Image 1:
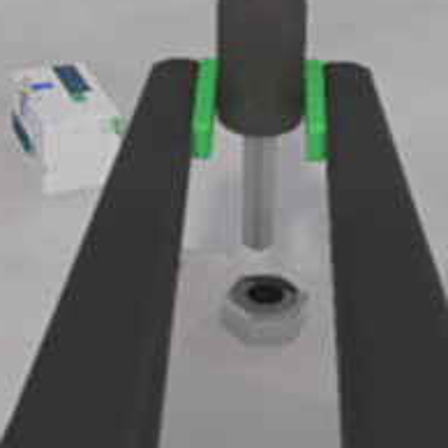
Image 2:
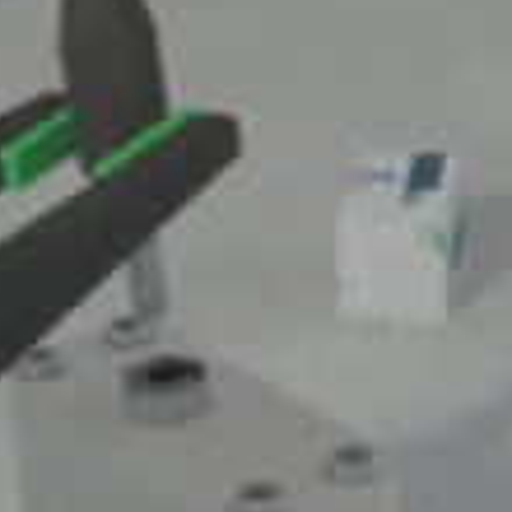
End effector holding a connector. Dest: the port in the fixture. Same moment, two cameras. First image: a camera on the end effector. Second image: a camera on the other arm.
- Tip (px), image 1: (258, 244)
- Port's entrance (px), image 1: (265, 294)
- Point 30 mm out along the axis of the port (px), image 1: (278, 70)
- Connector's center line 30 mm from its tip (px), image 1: (261, 21)
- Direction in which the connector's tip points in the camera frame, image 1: [-0.01, 0.92, 0.39]
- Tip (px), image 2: (151, 313)
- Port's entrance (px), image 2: (164, 374)
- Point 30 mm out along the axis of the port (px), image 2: (143, 113)
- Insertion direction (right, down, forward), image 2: [0.07, 0.89, 0.45]
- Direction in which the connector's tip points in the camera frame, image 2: [0.14, 0.87, 0.48]
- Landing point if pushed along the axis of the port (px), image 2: (156, 371)
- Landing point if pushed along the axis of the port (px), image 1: (255, 293)

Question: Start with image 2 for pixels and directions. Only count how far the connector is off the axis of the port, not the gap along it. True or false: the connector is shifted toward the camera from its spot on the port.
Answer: False

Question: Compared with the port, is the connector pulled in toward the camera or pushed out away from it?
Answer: Pushed out

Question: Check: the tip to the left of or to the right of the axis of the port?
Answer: Left

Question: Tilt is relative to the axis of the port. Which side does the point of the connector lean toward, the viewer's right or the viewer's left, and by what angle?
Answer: The viewer's right, 4°

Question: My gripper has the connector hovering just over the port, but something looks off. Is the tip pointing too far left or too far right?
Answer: Too far right.

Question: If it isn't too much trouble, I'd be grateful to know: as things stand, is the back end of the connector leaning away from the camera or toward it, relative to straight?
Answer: Toward

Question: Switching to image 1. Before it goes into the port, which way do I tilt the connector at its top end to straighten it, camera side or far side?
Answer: Far side
